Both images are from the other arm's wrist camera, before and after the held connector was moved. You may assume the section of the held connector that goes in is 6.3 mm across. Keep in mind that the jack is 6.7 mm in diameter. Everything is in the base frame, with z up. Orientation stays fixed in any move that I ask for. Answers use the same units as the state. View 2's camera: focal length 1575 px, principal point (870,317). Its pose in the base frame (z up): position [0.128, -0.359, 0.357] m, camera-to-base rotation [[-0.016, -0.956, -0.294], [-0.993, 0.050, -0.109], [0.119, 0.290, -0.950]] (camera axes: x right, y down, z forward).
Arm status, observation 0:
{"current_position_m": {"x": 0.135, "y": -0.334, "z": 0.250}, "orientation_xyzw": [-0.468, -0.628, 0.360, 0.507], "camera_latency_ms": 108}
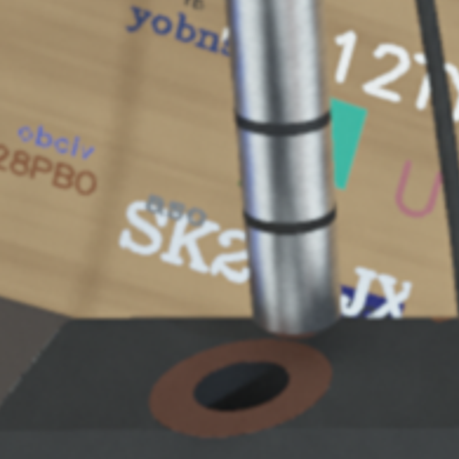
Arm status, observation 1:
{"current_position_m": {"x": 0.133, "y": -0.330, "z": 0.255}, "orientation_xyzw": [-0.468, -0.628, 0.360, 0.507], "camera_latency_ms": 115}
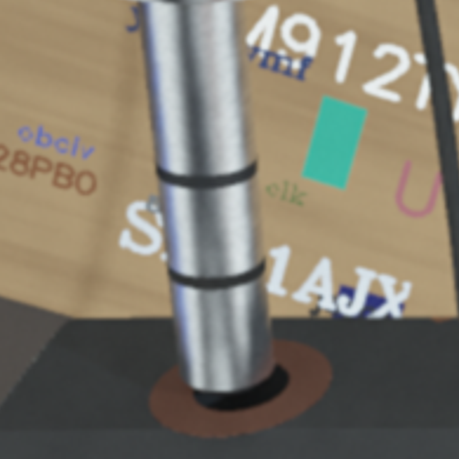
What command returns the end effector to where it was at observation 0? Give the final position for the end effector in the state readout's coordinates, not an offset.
{"x": 0.135, "y": -0.334, "z": 0.250}
